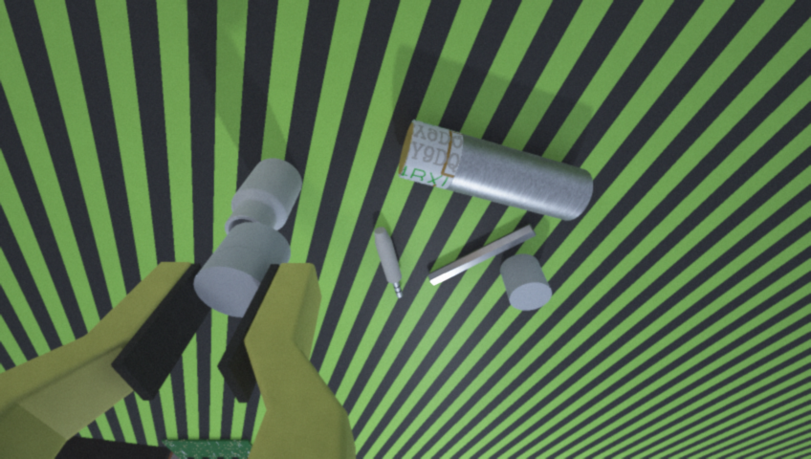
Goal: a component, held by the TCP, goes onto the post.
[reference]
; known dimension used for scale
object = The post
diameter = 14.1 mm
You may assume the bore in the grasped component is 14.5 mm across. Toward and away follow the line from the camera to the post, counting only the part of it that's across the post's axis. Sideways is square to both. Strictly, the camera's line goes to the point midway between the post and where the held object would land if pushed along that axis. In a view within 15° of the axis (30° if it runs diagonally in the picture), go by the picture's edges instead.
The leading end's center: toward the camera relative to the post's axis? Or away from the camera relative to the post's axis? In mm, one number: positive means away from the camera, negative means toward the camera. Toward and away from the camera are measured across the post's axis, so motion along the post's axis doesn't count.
-5.6
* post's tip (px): [246, 232]
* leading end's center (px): [259, 246]
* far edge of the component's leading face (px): [249, 265]
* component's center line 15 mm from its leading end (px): [239, 281]
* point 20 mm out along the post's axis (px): [220, 275]
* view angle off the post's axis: 44.6°
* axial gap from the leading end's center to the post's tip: 8.8 mm
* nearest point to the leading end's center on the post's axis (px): [236, 250]
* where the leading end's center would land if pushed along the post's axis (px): [268, 229]
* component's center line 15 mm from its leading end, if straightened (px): [241, 282]
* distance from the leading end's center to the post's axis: 8.0 mm
